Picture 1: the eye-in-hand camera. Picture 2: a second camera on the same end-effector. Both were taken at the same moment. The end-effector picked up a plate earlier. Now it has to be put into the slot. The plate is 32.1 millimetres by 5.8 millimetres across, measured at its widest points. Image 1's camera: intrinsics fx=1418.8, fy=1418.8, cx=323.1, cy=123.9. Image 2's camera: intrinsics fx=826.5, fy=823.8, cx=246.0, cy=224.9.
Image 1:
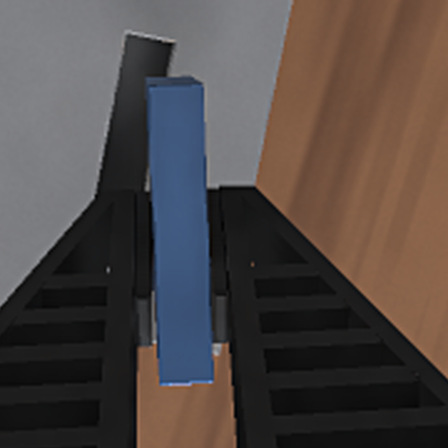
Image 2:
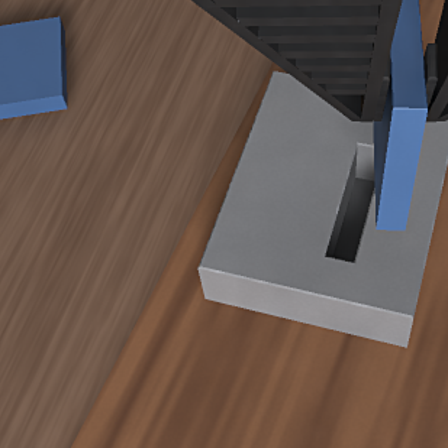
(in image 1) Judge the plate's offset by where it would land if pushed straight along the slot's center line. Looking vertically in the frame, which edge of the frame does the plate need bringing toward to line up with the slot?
The top edge

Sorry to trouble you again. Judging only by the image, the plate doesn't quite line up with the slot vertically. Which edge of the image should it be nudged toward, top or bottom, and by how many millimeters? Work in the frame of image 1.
Top, 4.1 mm

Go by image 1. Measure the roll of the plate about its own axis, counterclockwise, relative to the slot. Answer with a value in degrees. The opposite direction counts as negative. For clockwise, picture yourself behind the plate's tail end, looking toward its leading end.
13

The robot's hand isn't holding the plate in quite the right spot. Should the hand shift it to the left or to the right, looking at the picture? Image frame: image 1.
It should shift it to the left.

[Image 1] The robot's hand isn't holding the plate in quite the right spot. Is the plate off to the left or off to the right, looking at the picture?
It's off to the right.

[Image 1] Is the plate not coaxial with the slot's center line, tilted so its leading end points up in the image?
No

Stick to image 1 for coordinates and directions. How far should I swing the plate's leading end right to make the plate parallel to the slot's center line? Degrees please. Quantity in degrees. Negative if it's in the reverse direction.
1
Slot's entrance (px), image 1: (127, 151)
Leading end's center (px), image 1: (172, 199)
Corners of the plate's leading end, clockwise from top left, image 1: (145, 77), (190, 76), (199, 319), (154, 322)
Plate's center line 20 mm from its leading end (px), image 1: (177, 217)
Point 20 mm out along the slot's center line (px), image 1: (124, 172)
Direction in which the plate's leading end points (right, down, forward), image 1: [-0.13, -0.05, 0.99]
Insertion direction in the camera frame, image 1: [-0.11, -0.11, 0.99]
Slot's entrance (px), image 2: (356, 200)
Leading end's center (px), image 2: (388, 169)
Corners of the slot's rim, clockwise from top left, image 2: (357, 143), (384, 148), (354, 261), (324, 255)
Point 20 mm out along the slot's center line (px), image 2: (359, 147)
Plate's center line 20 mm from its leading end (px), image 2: (397, 104)
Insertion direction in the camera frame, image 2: [0.07, 0.54, 0.84]
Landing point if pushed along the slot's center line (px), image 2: (382, 215)
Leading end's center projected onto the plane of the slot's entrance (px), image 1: (171, 179)
